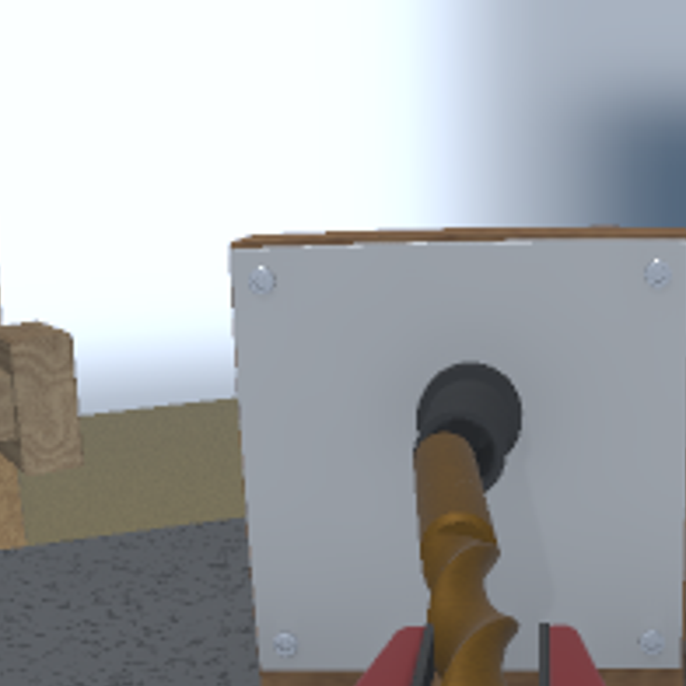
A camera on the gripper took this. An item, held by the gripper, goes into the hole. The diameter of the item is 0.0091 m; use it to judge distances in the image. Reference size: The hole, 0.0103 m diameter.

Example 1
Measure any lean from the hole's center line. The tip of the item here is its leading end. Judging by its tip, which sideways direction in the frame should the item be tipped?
Right
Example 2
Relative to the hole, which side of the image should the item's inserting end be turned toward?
Right
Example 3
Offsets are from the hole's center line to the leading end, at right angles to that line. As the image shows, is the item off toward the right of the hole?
No
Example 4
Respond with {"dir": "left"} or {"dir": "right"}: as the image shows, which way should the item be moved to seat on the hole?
{"dir": "right"}
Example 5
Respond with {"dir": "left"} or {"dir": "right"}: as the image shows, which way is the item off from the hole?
{"dir": "left"}
